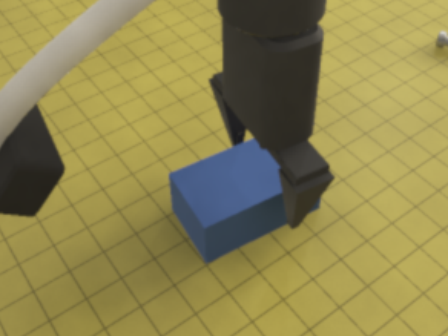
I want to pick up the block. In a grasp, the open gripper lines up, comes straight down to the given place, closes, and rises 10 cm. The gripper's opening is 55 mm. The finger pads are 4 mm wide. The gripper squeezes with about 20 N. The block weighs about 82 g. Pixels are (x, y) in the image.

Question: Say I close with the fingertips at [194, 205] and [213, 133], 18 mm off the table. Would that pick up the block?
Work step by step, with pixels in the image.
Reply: Way in: a finger hits the block at [190, 192].
Answer: No.
